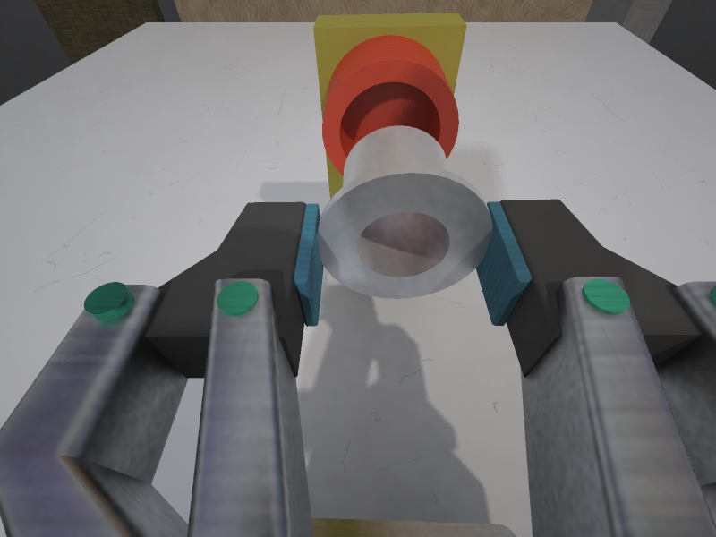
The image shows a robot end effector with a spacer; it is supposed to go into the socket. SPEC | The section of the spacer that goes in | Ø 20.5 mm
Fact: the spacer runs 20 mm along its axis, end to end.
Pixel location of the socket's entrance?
(389, 135)

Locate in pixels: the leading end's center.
(394, 175)

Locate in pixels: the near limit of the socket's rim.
(383, 82)

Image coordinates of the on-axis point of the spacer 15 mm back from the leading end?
(400, 226)

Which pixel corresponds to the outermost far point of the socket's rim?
(394, 177)

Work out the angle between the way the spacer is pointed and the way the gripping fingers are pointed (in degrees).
0

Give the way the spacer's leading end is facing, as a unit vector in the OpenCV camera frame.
[0.01, -0.75, 0.66]

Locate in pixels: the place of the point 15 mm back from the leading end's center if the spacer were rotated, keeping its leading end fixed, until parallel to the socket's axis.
(400, 226)

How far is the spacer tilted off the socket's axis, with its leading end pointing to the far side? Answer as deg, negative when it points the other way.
0

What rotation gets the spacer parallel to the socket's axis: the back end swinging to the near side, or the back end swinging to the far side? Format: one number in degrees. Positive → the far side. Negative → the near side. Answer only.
0
